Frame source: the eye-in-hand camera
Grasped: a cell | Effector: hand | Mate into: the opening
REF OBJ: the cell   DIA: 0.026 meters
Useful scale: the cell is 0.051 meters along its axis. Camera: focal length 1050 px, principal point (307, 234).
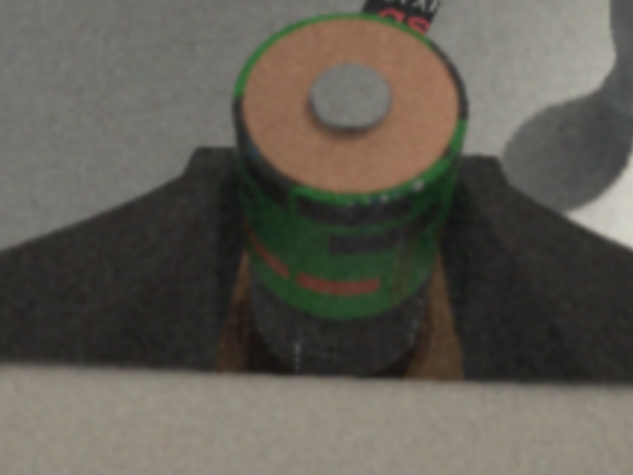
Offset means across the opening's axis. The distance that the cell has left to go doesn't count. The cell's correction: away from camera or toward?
Toward the camera.

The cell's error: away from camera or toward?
Away from the camera.

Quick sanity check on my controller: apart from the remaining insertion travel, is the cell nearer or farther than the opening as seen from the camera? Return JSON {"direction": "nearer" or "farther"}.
{"direction": "farther"}

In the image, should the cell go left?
Yes

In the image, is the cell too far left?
No

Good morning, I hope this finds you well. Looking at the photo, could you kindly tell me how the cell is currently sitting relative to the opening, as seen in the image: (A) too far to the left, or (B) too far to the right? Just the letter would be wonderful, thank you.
B
